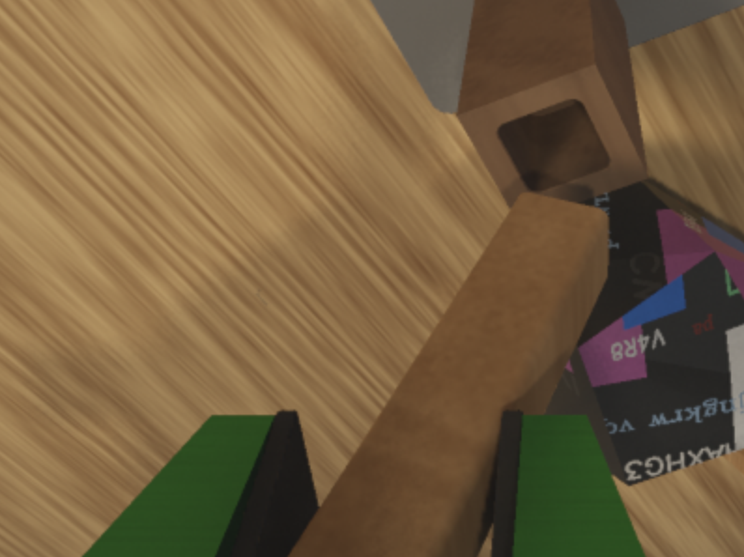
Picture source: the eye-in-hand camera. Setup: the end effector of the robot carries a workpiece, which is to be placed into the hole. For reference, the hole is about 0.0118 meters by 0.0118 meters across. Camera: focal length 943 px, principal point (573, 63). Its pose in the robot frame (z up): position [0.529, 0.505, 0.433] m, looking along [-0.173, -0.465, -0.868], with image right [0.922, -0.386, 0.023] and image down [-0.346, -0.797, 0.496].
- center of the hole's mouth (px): (554, 147)
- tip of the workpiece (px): (563, 237)
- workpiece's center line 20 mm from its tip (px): (497, 357)
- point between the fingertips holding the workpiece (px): (408, 462)
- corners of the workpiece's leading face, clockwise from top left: (518, 189), (609, 210), (607, 283), (521, 261)
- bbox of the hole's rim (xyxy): [493, 96, 613, 195]
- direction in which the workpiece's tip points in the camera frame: [0.34, -0.49, 0.81]
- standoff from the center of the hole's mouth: 10.9 mm
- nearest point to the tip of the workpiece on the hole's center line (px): (555, 199)
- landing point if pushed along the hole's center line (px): (562, 183)
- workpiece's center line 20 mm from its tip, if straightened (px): (565, 362)
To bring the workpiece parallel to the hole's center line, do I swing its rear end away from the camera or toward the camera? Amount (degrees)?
toward, 1°
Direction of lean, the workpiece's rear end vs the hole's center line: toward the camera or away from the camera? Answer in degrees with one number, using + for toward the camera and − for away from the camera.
-1
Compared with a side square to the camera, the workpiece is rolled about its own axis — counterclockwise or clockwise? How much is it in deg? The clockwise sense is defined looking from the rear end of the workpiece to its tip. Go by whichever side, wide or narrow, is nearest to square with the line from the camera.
counterclockwise, 22°
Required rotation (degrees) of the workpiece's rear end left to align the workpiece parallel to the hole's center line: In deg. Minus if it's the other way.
-21
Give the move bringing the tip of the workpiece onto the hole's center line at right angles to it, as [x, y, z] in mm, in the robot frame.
[1.3, 5.6, 0.0]
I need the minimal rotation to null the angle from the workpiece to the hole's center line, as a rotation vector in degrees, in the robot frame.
[7, 20, 0]
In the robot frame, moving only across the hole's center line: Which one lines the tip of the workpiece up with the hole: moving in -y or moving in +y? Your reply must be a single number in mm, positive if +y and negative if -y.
5.6
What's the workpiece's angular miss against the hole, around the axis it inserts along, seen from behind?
23 degrees clockwise
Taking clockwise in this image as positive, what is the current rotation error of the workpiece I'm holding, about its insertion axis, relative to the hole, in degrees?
+23°
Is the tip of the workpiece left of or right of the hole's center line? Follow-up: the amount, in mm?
right, 0.9 mm
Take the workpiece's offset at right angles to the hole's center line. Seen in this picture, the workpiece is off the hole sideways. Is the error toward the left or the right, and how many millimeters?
Toward the right, 0.9 mm
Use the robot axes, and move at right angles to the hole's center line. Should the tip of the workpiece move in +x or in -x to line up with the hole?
+x
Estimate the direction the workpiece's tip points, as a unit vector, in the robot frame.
[0.34, -0.12, -0.93]
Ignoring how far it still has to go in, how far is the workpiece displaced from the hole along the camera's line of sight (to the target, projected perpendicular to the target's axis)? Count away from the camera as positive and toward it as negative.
+5.7 mm
